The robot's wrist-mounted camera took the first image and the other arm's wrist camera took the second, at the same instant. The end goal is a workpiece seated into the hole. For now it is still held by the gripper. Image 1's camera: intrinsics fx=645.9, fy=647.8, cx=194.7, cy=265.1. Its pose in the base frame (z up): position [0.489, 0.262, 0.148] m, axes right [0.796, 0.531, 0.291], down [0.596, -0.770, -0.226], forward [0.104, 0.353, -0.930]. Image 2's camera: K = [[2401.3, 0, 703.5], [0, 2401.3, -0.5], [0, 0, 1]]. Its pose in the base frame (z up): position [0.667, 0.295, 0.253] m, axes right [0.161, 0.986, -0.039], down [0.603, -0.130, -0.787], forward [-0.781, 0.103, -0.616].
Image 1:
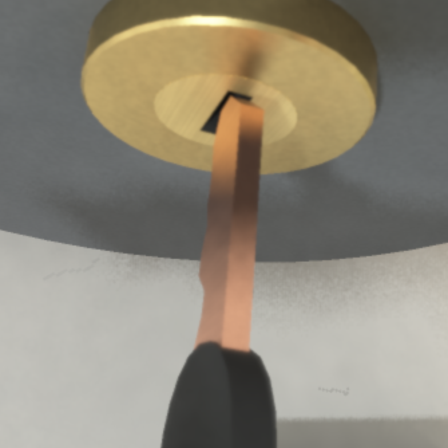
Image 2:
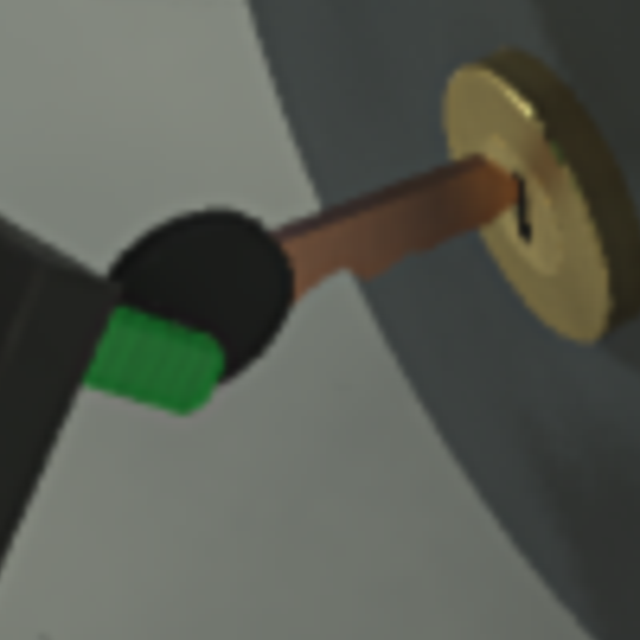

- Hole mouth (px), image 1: [224, 114]
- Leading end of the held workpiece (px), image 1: [236, 106]
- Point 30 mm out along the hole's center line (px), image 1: [188, 405]
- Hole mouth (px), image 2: [521, 206]
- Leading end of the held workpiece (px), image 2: [511, 184]
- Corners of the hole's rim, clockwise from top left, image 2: [510, 164], [524, 179], [532, 248], [518, 233]
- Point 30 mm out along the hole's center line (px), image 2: [252, 340]
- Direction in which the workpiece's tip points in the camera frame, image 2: [0.81, -0.29, 0.50]
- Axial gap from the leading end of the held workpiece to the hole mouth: 0.0009 m
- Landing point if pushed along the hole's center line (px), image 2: [519, 180]
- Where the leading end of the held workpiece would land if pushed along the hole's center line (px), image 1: [237, 98]

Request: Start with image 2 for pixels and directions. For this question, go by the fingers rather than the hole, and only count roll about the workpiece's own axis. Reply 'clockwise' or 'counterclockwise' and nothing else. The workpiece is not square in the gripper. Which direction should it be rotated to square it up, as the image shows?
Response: counterclockwise

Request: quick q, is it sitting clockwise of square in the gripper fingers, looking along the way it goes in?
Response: yes

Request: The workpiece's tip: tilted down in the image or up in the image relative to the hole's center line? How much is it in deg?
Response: 4.8 degrees down

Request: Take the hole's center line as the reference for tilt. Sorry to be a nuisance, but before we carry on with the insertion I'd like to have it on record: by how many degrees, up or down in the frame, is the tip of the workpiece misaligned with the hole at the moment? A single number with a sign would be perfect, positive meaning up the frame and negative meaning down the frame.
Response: -4.8°

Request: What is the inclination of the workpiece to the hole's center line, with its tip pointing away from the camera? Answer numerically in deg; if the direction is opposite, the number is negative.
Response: 4.7

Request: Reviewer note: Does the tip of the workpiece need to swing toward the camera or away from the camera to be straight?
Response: The tip needs to swing 4.7° toward the camera.

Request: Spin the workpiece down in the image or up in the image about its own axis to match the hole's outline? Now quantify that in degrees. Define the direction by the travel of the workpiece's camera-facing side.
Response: 0.0 degrees

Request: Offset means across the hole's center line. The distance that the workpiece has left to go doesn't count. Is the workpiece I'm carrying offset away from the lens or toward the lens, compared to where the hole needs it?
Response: It's offset toward the lens.

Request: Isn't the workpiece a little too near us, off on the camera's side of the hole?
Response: Yes

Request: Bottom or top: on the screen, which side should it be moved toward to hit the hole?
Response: bottom

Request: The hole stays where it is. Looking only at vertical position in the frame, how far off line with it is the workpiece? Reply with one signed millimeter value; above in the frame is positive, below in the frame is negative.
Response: +2.5 mm

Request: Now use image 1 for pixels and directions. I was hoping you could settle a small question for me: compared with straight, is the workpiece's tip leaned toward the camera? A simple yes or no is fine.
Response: No
